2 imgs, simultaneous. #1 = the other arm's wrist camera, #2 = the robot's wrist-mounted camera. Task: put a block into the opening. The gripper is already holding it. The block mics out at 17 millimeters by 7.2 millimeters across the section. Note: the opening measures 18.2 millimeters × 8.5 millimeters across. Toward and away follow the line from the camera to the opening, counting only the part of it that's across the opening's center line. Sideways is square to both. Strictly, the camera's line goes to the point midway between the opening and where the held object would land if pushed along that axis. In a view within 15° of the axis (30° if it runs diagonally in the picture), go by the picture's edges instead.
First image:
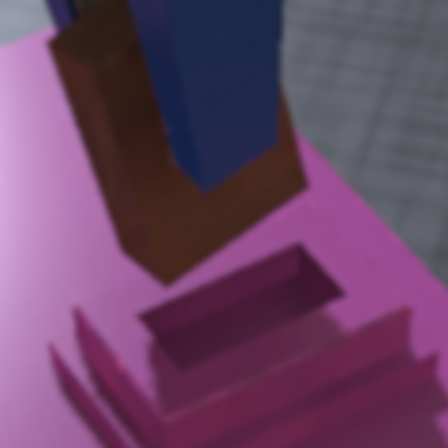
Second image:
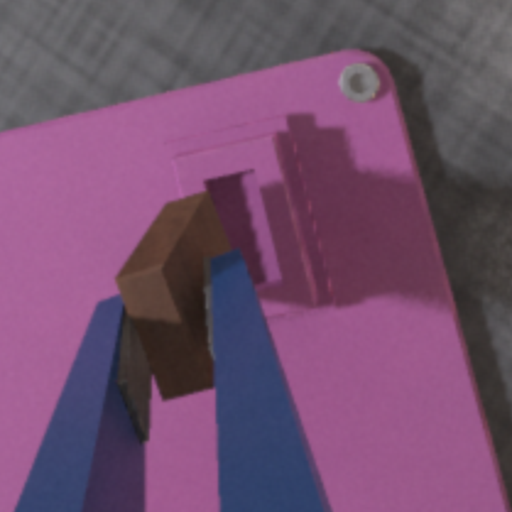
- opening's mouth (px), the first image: (241, 305)
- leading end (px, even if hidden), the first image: (216, 224)
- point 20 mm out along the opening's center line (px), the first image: (238, 144)
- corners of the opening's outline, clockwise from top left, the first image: (134, 314), (299, 241), (348, 295), (180, 372)
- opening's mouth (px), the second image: (242, 232)
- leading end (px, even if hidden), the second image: (208, 247)
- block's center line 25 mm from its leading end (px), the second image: (164, 331)
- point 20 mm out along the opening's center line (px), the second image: (226, 266)
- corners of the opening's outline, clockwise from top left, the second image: (203, 180), (254, 168), (283, 286), (231, 296)
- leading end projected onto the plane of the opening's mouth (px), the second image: (214, 236)
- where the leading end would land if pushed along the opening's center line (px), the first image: (218, 274)
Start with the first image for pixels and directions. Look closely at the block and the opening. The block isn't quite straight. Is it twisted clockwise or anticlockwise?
anticlockwise
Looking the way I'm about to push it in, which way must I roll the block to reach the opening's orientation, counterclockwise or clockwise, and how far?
Clockwise, 6°.
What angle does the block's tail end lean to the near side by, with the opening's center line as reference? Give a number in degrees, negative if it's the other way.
-2
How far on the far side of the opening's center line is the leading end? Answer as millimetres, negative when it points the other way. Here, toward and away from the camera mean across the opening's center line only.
4.1
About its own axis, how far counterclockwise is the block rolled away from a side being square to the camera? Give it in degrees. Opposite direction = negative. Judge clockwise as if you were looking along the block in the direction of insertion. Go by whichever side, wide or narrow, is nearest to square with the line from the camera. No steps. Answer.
26
